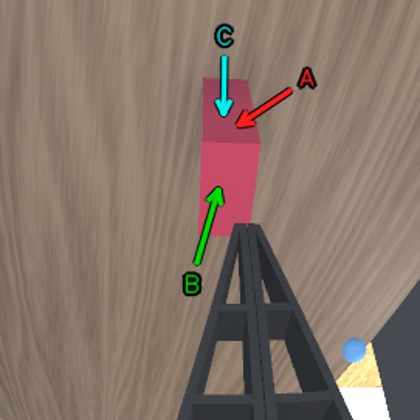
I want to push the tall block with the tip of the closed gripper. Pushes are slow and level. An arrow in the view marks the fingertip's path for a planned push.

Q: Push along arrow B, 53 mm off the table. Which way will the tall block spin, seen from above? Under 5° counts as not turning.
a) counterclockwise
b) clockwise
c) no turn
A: c
